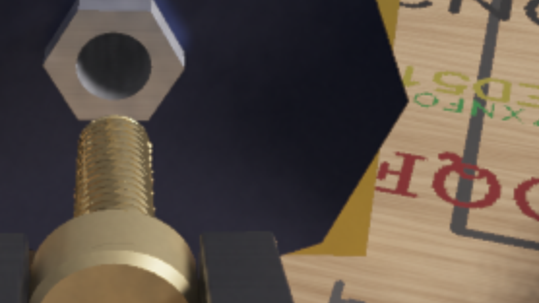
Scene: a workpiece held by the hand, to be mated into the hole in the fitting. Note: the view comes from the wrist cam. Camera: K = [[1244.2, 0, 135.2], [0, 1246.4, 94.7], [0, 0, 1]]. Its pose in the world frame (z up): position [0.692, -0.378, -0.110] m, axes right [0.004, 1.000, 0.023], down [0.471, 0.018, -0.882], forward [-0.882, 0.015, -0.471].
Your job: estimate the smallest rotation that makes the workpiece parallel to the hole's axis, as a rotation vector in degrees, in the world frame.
[0, 1, -1]
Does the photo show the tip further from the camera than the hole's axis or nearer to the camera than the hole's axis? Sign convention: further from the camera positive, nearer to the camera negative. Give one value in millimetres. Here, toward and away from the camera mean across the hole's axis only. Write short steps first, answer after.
Tip at (113, 145), hole at (113, 66)
Gap along the axis ≈ 14.5 mm
Pushed straight in, it lands at (115, 94)
Its miss has a component of 27.9 px further from the camera
Scale that way ≈ 6.14 px/mm
Offset = 27.9 / 6.14 = 4.5 mm
Final answer: 4.5
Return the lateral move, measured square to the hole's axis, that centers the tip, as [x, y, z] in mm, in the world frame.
[0.0, -0.3, 4.5]
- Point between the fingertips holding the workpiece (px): (114, 275)
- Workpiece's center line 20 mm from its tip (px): (114, 227)
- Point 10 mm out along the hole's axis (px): (112, 99)
